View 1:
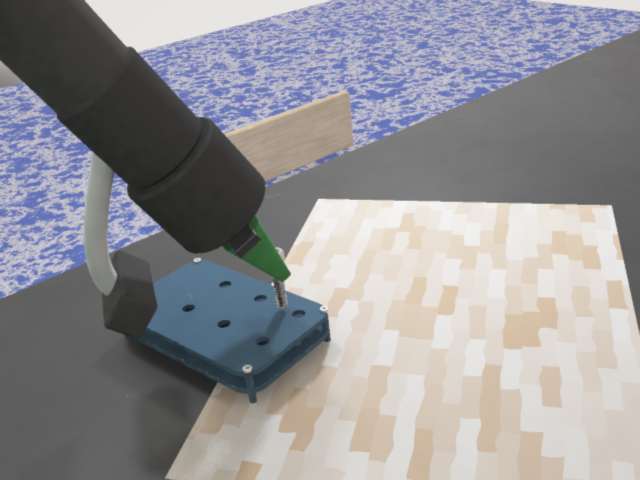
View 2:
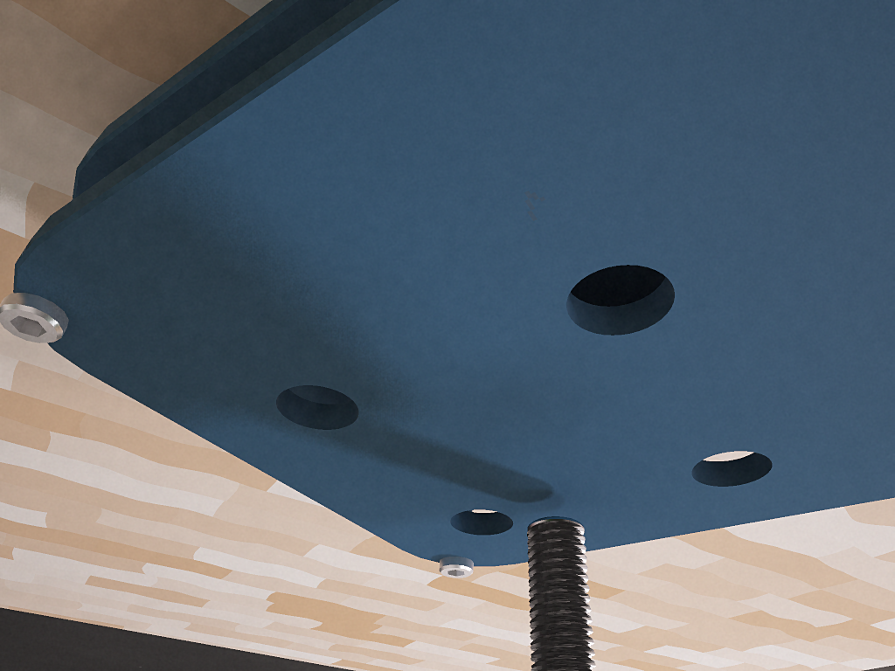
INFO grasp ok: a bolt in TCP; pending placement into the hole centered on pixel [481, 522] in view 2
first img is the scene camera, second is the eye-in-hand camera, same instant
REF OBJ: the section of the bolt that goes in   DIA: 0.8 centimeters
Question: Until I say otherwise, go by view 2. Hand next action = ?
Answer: Shift the bolt 11 mm left and 8 mm away from the camera. Then push it straight in.
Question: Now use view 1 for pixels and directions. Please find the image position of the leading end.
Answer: (281, 304)
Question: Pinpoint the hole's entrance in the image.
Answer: (298, 313)
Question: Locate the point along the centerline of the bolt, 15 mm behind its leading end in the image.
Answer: (279, 286)
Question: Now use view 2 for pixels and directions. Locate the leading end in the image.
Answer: (555, 527)
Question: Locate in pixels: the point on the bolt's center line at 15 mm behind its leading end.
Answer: (561, 644)
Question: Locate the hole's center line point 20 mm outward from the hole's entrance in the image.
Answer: (479, 666)
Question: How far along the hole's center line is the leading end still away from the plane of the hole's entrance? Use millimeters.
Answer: 4 mm
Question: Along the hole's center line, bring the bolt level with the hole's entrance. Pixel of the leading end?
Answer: (553, 500)
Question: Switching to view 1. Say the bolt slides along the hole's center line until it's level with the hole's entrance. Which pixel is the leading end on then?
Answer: (282, 309)
